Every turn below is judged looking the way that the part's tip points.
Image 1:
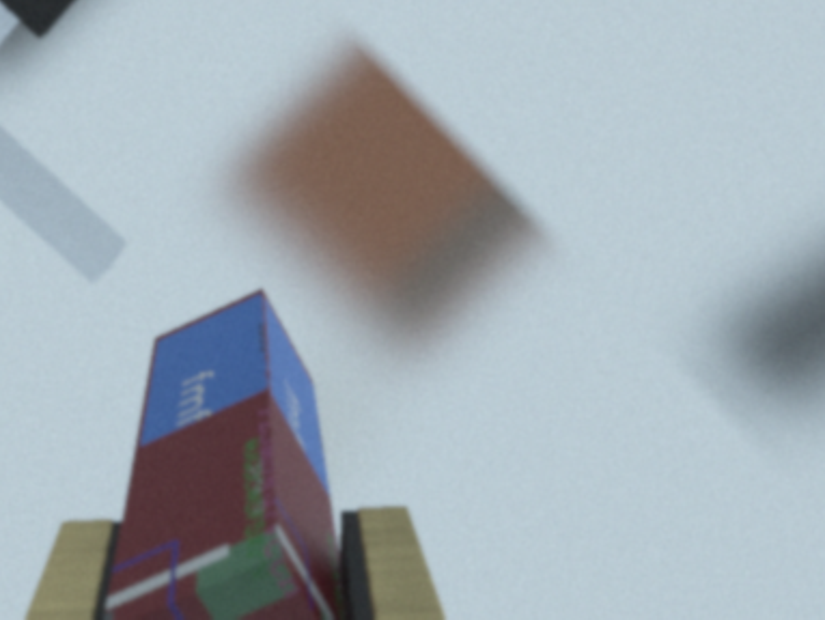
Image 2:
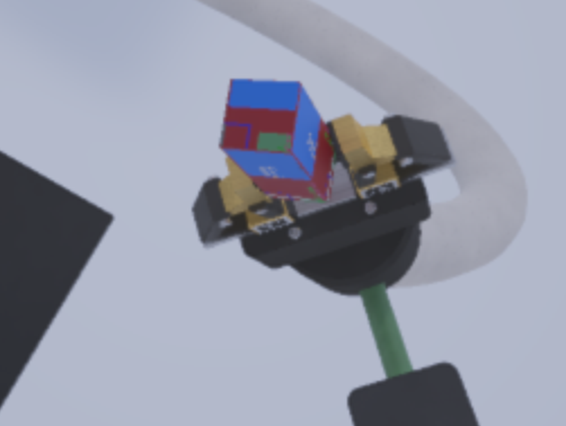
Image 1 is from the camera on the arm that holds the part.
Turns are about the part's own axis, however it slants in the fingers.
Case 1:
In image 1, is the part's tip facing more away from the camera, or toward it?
Away
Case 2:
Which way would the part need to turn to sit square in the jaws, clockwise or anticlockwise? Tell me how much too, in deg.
Clockwise, 25 degrees
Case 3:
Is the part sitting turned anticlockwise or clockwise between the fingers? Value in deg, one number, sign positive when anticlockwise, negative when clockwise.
25
